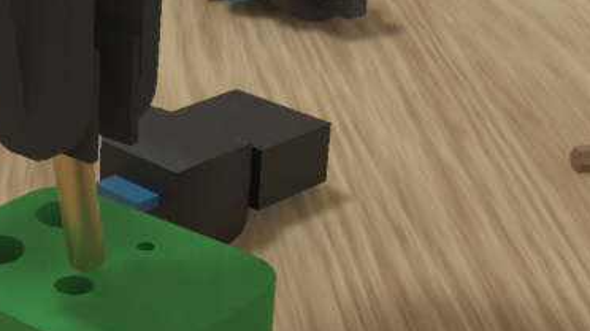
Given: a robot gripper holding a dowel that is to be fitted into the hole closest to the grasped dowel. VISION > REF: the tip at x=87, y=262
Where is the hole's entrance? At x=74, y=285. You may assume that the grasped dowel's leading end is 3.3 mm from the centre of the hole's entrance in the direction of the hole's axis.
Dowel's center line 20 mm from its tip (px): x=75, y=175
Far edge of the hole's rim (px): x=74, y=275
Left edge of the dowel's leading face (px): x=73, y=263
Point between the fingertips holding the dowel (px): x=66, y=137
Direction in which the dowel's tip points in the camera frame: [0.13, 0.83, 0.54]
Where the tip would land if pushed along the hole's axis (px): x=87, y=277
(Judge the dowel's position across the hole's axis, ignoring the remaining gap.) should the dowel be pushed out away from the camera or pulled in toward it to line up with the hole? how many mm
pulled in toward the camera, 3 mm
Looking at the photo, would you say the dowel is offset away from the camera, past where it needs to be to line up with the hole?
Yes
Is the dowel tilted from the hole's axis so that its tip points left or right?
Right
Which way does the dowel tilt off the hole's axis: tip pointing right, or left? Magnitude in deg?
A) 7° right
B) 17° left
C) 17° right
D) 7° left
A
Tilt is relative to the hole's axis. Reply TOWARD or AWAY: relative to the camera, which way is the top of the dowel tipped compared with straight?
TOWARD
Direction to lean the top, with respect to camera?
Away from the camera.
